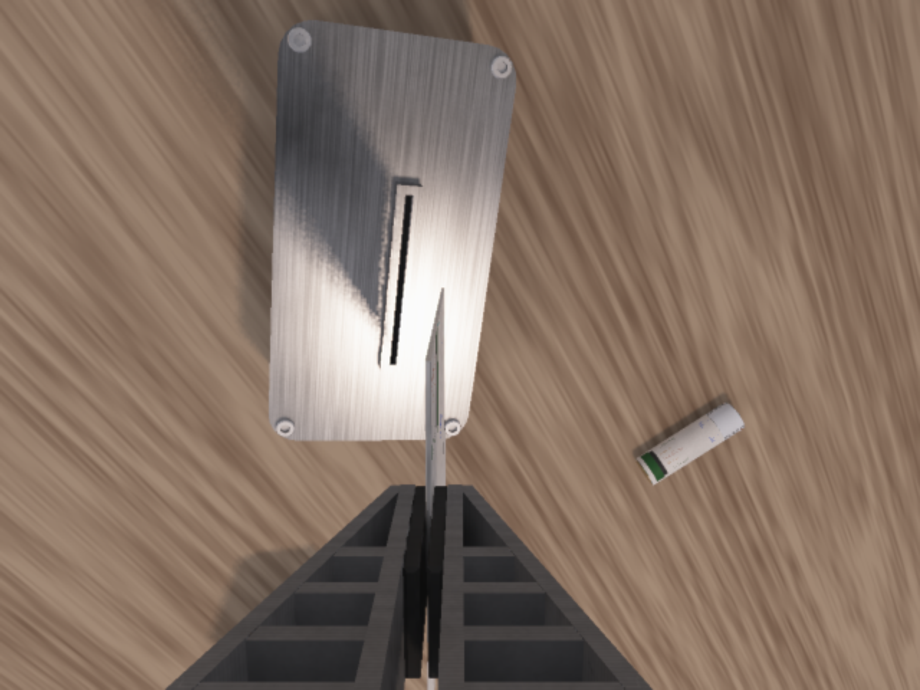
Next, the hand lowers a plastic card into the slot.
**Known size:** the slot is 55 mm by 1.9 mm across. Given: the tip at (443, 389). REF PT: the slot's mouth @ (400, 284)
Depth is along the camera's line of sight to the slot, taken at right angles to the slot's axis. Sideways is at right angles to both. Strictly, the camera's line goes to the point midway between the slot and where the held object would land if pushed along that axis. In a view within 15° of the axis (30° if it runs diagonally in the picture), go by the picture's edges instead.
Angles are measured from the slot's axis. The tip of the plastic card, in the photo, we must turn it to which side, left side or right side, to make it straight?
left
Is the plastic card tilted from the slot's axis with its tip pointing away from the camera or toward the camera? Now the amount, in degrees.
16.1° away
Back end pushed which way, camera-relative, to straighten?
Away from the camera.
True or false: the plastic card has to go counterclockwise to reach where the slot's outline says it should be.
False.
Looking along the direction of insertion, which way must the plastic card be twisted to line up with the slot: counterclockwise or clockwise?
clockwise
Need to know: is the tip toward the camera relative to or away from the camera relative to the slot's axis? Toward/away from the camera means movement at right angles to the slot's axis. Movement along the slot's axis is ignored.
Away
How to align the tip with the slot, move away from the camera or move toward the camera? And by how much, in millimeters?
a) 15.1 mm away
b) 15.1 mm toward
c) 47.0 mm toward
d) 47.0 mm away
b
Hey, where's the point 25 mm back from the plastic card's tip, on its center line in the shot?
(440, 418)
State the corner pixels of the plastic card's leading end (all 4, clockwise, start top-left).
(441, 293), (444, 293), (445, 481), (442, 481)
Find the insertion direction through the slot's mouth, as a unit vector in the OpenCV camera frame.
[-0.22, -0.39, 0.89]
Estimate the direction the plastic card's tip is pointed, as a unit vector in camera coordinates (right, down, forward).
[0.00, -0.20, 0.98]
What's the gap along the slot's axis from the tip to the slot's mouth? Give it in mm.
45.6 mm
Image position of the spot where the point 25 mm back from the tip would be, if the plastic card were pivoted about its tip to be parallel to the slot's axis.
(465, 438)
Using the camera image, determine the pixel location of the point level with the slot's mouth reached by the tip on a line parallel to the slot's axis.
(414, 326)
